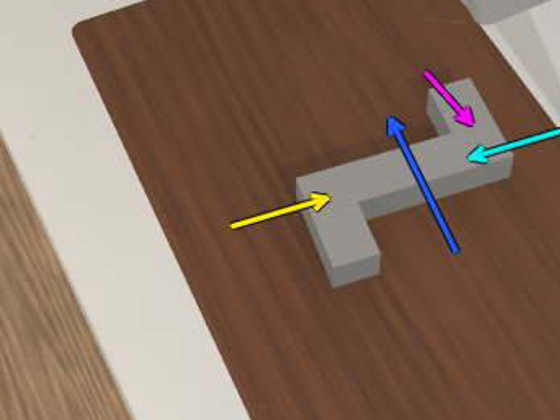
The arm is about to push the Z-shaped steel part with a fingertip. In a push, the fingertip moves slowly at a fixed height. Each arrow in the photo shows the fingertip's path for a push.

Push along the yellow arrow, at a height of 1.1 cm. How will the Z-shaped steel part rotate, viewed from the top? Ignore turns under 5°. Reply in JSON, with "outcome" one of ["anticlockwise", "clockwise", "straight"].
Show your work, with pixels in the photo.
The push goes from [232, 226] to [326, 198].
In the photo, it goes mostly right.
The center of mass is at [404, 177].
The push's line passes through the center of mass.
Pushing right, through the center of mass, slides it with almost no turn.
Answer: {"outcome": "straight"}
